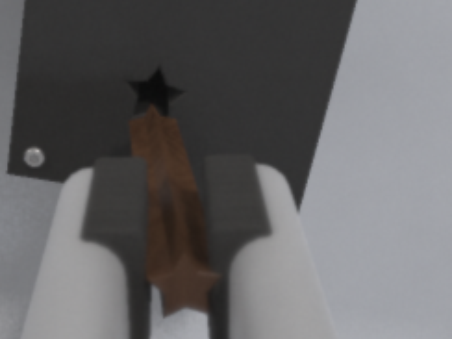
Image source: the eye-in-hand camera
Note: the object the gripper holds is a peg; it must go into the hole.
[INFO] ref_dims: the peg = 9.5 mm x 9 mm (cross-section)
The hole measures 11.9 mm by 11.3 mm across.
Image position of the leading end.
(152, 127)
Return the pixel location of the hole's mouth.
(154, 96)
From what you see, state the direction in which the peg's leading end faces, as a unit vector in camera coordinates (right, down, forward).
[-0.13, -0.38, 0.92]
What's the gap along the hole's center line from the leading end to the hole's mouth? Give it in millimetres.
6.4 mm
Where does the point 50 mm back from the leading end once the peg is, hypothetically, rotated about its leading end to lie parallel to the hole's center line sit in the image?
(146, 245)
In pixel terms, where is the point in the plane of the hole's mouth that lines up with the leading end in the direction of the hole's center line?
(153, 115)
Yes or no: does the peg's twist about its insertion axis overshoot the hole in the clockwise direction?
No
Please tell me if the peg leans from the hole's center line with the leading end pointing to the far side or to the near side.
Far side
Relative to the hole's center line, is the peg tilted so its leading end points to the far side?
Yes
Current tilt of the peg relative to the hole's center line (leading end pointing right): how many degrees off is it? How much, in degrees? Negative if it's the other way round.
-4
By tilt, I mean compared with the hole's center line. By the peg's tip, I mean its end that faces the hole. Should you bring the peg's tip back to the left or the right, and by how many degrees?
The right, 4°
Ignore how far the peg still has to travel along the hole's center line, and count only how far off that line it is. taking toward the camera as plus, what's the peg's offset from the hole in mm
-4.2 mm
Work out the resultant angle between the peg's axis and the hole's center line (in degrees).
7°
